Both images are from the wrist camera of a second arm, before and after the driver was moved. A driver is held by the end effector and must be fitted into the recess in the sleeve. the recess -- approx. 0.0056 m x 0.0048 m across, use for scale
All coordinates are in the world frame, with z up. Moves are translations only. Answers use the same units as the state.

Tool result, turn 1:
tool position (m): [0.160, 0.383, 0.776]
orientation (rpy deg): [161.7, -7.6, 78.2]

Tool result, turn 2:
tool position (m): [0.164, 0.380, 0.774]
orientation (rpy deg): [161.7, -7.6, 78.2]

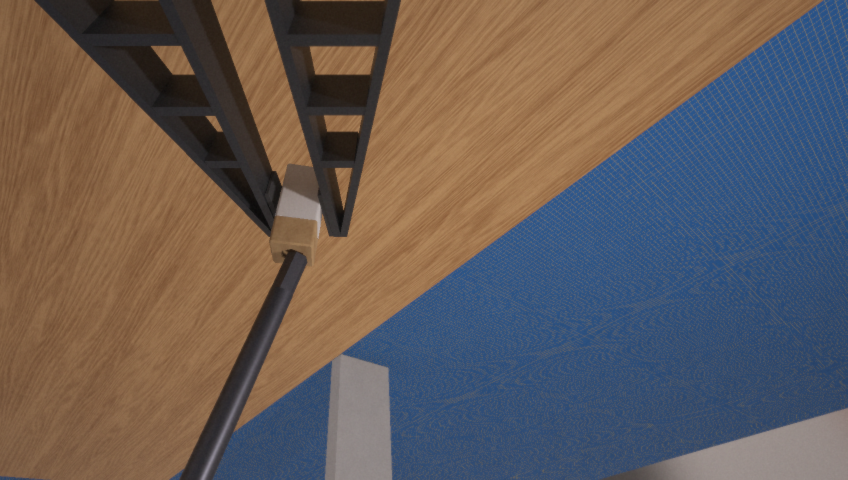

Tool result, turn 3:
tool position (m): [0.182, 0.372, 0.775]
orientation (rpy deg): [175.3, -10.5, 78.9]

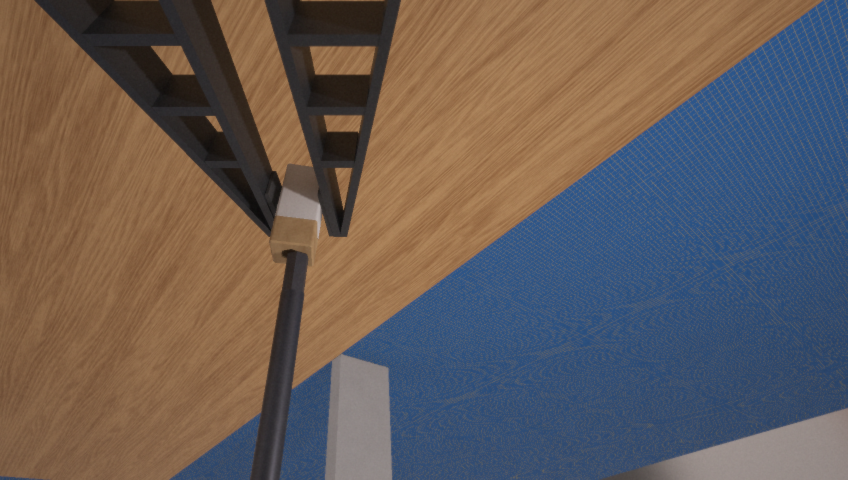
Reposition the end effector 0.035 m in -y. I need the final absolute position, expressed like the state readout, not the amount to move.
[0.182, 0.337, 0.775]
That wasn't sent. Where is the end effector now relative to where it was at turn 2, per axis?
[0.018, -0.008, 0.001]
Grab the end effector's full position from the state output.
[0.182, 0.372, 0.775]
